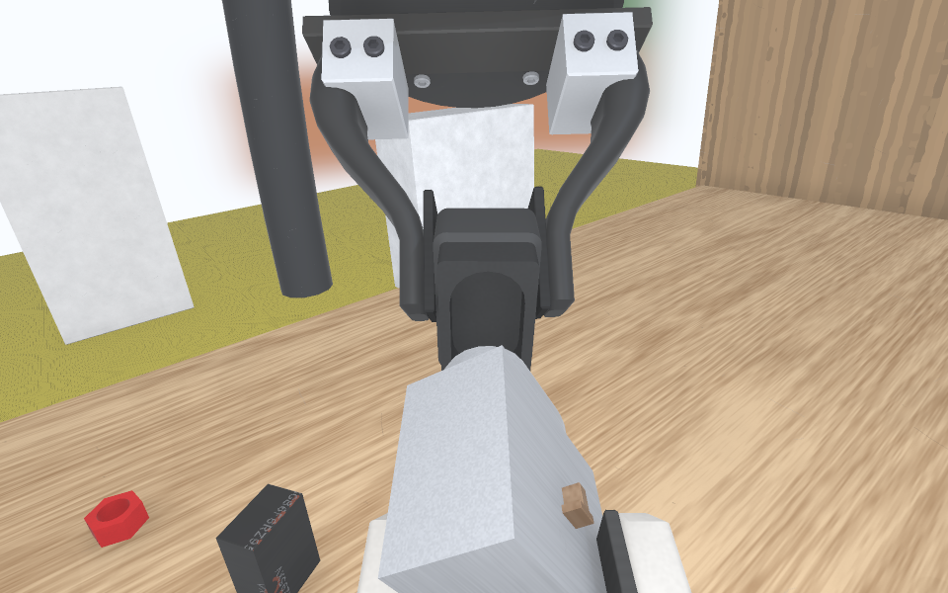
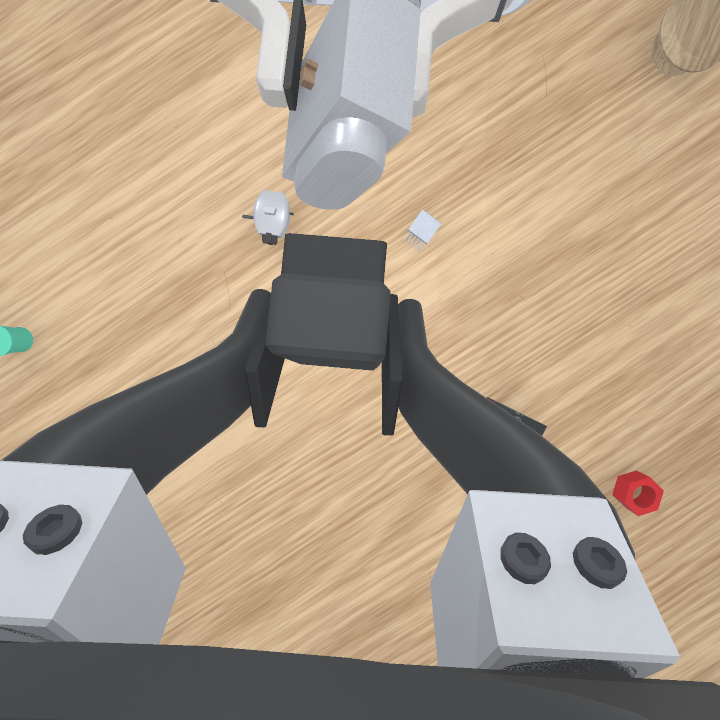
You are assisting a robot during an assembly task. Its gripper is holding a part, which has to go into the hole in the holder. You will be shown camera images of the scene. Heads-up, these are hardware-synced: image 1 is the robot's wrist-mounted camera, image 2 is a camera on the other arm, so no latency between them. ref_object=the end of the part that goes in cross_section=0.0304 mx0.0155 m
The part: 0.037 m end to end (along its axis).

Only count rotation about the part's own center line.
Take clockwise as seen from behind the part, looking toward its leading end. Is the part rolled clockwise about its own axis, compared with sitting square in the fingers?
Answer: No
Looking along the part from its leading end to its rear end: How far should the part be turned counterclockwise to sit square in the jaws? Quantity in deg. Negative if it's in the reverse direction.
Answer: 30.2
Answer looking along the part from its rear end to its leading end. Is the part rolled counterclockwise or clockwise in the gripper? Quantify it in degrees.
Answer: 30.2 deg counterclockwise
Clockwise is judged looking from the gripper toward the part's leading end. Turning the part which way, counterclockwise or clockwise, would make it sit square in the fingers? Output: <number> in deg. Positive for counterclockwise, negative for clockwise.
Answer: -30.2
